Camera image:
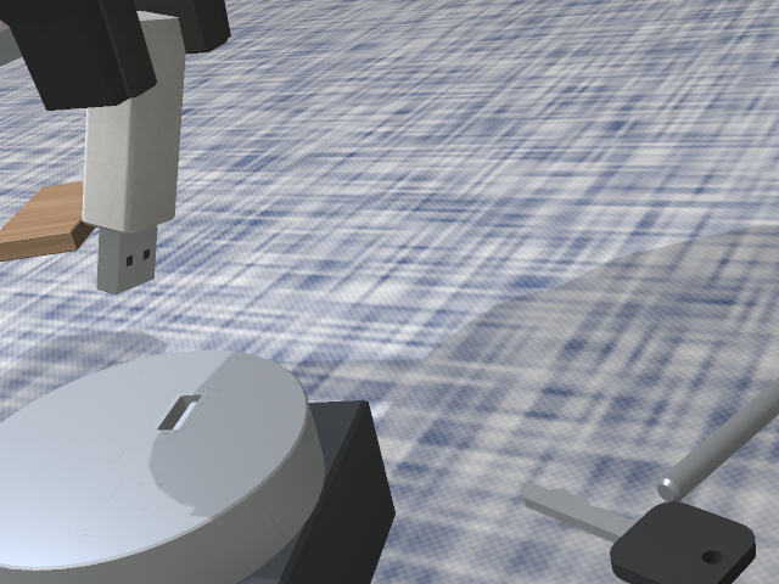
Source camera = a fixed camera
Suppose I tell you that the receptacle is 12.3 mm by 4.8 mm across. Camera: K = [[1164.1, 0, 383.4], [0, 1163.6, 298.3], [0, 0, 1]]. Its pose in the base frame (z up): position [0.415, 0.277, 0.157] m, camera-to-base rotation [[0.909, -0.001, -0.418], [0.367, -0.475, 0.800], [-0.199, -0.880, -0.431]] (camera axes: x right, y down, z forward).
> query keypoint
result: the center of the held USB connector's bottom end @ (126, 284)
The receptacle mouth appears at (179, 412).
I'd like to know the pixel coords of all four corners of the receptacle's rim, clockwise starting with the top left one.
(180, 395), (202, 394), (178, 429), (156, 430)

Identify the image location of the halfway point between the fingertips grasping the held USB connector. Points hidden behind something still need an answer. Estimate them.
(144, 71)

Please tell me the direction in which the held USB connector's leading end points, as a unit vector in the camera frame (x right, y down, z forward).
[-0.12, 0.94, 0.32]

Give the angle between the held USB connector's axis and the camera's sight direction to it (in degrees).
71°

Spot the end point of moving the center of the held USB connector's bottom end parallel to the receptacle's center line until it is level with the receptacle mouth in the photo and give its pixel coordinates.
(172, 424)

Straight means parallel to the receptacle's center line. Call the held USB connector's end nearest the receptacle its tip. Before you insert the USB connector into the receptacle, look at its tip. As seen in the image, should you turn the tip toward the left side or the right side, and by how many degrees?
The right side, 20 degrees

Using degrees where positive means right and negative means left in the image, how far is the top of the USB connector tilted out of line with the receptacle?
20°

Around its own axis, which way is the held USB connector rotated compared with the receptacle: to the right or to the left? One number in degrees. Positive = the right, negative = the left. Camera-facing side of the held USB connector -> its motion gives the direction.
-9

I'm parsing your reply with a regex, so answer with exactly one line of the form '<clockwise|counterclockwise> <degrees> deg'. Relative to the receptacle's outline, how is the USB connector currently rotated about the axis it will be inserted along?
clockwise 9 deg

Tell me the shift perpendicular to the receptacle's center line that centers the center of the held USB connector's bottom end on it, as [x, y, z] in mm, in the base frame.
[-1.0, 4.3, 0.0]

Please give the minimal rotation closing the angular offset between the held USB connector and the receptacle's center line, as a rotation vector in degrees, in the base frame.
[14, -14, 0]

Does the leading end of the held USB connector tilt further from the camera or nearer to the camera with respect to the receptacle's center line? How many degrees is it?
Nearer, 1°

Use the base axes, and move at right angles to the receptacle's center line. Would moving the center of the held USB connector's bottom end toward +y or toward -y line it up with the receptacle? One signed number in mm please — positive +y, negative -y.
4

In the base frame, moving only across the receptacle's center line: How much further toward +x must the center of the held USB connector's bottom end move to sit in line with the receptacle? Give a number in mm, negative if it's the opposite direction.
-1

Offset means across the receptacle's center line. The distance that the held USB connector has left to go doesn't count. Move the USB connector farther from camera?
Yes
